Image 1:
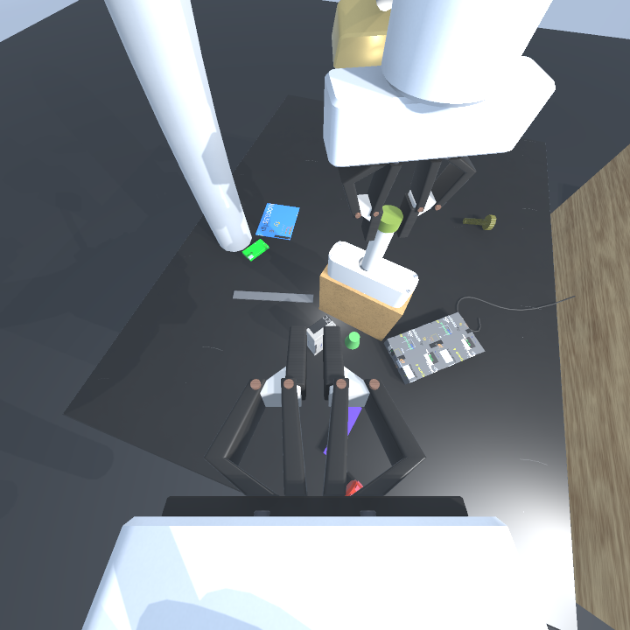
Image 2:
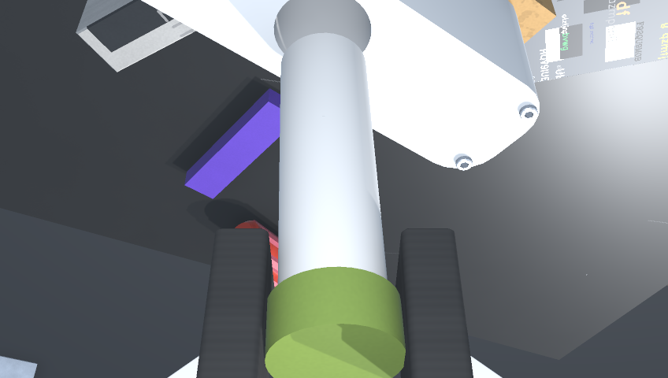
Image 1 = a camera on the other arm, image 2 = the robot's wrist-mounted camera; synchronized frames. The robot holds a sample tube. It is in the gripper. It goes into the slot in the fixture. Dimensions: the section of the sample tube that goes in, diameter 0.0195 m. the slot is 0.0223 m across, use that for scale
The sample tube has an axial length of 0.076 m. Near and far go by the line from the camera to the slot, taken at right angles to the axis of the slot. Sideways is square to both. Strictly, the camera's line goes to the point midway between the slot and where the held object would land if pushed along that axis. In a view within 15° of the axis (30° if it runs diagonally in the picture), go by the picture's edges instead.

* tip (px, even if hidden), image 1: [369, 265]
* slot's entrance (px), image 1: [367, 263]
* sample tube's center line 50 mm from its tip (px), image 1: [381, 235]
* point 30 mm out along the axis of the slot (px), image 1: [373, 247]
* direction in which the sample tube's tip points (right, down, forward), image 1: [-0.03, 0.41, 0.91]
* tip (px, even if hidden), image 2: [323, 64]
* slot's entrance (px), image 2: [322, 31]
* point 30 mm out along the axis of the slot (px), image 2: [321, 122]
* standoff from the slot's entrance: 4.9 mm
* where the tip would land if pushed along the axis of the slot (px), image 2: [323, 51]
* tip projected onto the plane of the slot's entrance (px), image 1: [368, 267]
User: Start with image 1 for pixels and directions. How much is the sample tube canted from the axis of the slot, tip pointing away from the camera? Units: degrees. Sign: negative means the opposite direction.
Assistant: -1
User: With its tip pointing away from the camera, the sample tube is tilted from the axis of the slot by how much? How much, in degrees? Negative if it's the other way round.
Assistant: -1
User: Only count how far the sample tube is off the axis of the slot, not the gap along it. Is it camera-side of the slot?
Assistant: Yes.
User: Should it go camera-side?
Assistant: No.
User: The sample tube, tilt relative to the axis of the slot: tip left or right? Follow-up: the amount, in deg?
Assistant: left, 2°
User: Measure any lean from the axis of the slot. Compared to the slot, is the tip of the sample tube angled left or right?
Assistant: Left.
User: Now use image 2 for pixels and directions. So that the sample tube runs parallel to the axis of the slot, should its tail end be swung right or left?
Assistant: left
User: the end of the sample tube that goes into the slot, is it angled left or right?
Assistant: left
